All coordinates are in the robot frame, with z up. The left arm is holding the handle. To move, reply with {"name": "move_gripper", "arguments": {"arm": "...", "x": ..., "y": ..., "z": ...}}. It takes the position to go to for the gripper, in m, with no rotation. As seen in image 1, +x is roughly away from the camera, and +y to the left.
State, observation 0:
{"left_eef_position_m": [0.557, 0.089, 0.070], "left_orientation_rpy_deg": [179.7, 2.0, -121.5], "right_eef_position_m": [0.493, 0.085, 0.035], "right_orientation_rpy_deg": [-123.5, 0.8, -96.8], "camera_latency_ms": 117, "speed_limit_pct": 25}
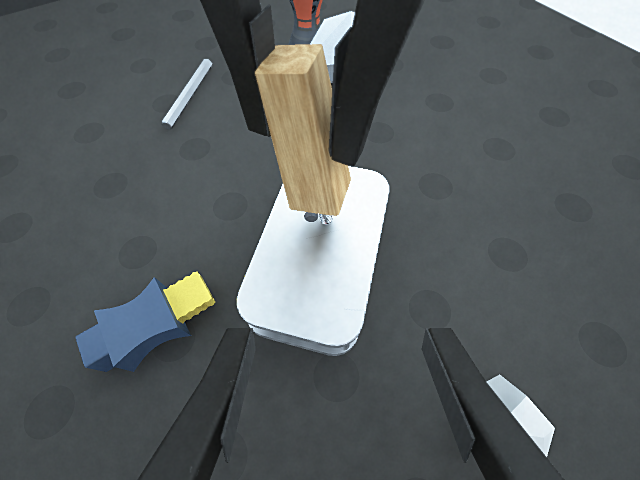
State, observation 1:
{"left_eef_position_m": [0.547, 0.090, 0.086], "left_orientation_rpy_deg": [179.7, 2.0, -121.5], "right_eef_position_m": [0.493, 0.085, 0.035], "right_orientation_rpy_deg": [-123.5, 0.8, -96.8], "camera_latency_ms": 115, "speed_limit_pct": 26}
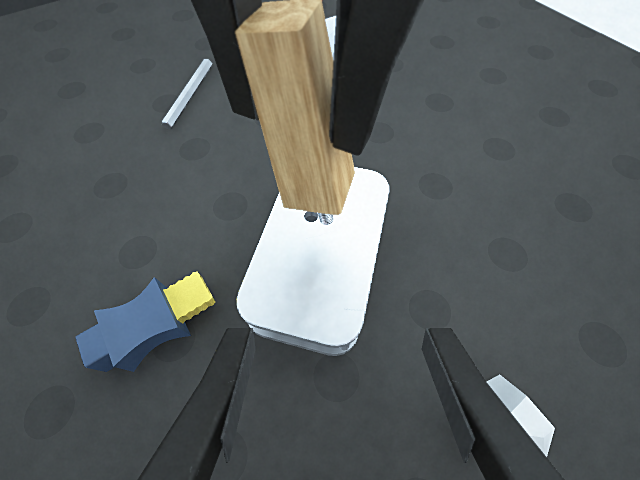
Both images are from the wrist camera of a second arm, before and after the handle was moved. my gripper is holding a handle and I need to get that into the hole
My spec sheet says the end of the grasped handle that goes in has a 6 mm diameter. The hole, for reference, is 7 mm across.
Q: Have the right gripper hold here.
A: {"name": "move_gripper", "arguments": {"arm": "right", "x": 0.493, "y": 0.085, "z": 0.035}}
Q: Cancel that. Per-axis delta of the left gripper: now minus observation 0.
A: [-0.010, 0.001, 0.016]
